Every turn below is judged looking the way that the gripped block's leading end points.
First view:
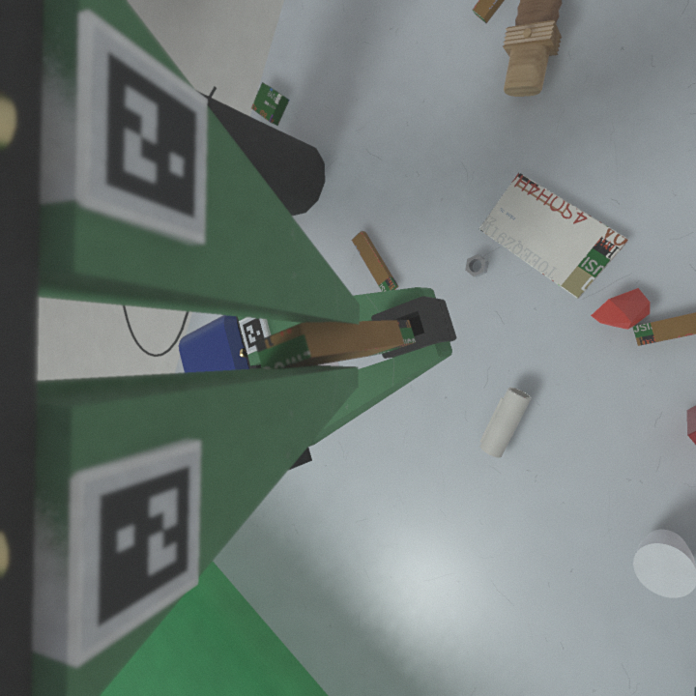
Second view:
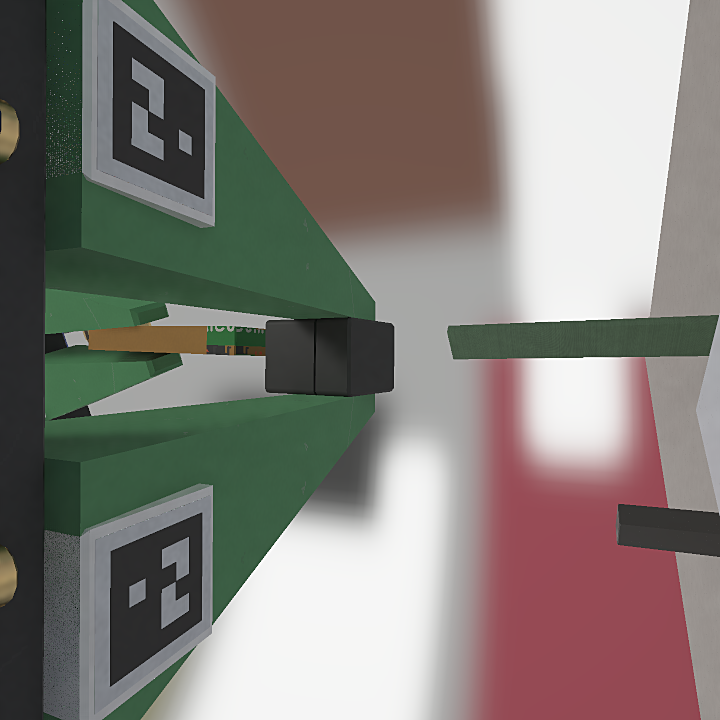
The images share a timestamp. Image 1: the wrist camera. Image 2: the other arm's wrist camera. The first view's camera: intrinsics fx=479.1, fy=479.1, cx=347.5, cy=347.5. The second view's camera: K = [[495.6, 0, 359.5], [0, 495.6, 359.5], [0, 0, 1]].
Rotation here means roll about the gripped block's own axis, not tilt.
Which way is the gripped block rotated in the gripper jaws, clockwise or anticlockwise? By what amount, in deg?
18.6° anticlockwise
